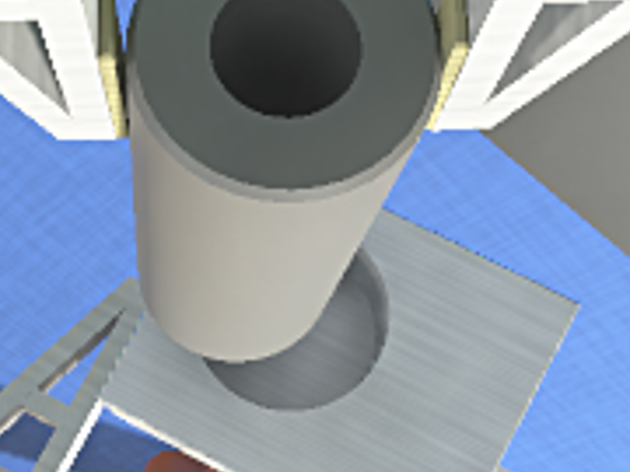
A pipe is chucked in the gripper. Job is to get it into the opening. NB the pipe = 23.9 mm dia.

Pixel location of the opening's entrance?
(290, 313)

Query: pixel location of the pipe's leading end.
(234, 266)

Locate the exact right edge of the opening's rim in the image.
(389, 312)

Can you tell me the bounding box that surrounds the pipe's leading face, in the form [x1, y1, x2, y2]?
[137, 175, 331, 360]

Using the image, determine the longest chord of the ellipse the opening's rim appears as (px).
197

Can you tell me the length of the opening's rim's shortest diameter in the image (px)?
191

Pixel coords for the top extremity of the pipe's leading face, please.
(233, 174)

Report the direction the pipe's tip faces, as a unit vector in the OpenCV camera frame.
[-0.01, 0.18, 0.98]

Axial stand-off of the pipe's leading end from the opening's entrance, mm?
Hard to tell when looking along the axis: roughly 0 to 12 mm. A look from the side would help.

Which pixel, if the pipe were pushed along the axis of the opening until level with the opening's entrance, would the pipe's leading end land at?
(235, 282)

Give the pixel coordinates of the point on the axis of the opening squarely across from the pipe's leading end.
(293, 300)

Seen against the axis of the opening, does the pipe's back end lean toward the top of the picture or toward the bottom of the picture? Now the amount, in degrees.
4 degrees up

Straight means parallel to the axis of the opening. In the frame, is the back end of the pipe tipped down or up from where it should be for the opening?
up

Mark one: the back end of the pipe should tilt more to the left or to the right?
left

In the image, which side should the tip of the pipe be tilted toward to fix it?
Right

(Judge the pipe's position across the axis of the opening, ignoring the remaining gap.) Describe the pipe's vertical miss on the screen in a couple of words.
Too far up

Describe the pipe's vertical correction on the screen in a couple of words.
Move it down

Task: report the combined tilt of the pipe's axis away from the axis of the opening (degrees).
6
